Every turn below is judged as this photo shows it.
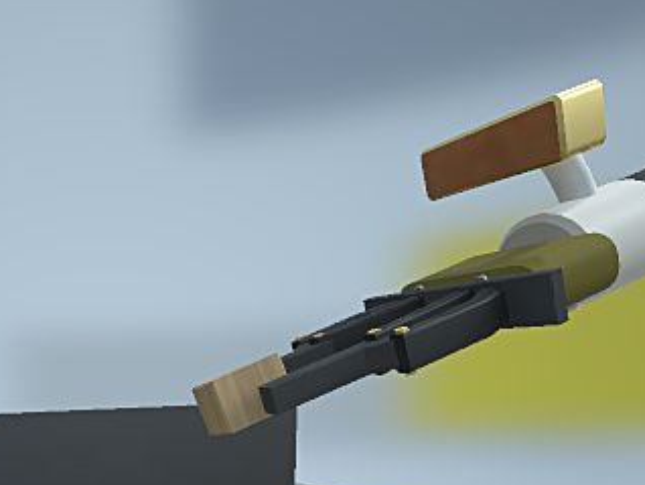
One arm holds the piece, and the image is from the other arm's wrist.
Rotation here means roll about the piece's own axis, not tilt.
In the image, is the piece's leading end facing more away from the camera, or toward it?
toward
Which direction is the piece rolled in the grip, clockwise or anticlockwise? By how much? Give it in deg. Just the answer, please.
anticlockwise, 10°
